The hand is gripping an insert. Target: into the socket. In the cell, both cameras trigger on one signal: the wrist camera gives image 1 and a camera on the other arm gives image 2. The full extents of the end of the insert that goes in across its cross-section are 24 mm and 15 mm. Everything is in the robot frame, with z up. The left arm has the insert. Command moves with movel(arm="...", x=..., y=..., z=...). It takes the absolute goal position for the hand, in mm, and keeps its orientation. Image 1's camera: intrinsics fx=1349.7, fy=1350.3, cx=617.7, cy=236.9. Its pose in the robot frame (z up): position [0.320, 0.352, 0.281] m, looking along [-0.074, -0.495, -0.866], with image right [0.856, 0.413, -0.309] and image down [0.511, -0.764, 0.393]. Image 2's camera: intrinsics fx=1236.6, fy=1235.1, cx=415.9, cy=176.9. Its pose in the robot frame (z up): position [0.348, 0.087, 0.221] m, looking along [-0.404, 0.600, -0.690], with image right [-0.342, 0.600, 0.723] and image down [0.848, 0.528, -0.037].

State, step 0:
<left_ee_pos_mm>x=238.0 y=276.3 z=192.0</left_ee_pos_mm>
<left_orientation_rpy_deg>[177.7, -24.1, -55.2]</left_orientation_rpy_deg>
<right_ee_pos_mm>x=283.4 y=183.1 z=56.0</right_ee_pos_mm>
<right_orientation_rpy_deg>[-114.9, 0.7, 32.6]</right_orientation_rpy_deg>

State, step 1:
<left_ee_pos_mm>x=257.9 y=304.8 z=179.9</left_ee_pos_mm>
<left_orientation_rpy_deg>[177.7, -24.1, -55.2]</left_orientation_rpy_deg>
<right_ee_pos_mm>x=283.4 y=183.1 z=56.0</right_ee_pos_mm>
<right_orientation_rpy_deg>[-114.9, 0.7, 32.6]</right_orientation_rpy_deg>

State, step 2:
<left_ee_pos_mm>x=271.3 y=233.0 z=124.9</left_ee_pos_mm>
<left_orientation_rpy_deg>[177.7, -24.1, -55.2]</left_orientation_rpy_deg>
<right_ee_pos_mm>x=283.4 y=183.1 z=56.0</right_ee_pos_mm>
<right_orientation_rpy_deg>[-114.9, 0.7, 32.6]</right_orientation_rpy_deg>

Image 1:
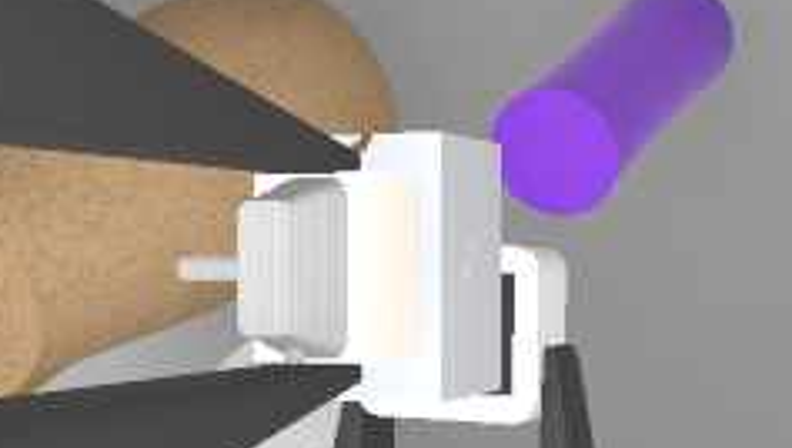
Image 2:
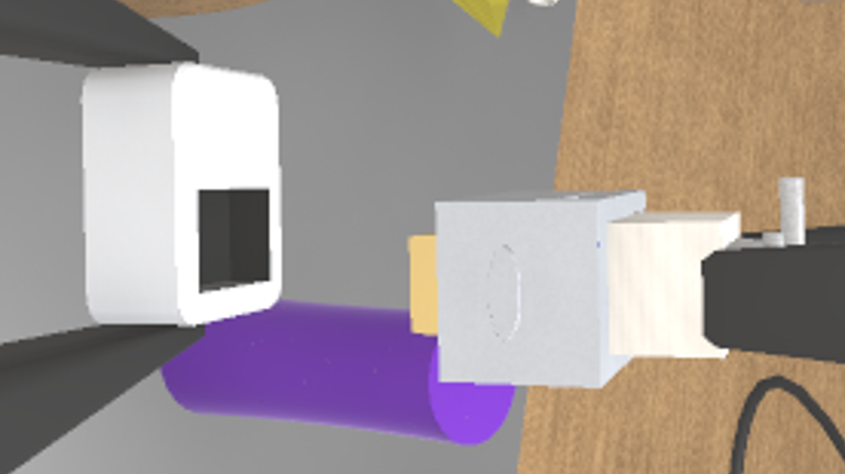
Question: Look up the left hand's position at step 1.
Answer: x=257.9 y=304.8 z=179.9
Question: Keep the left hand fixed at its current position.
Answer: movel(arm="left", x=271.3, y=233.0, z=124.9)
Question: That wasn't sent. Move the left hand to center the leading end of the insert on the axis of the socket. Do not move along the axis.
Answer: movel(arm="left", x=271.7, y=219.1, z=130.5)
